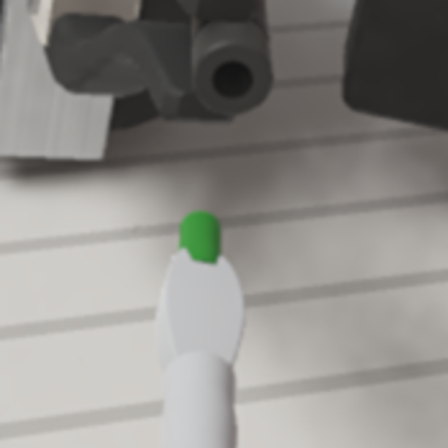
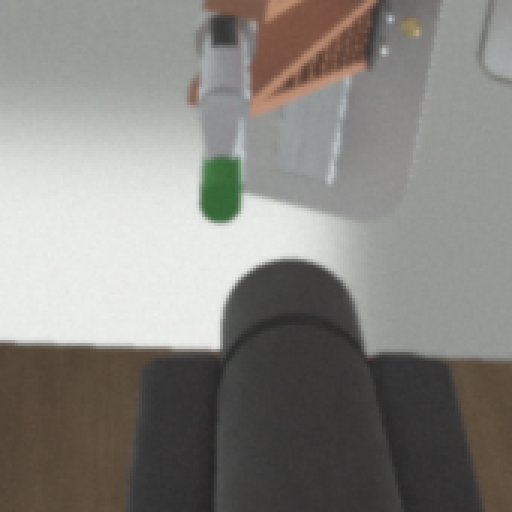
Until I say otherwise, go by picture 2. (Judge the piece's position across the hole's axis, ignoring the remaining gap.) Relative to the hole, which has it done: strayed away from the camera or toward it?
away
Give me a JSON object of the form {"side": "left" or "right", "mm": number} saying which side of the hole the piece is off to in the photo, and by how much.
{"side": "left", "mm": 5}
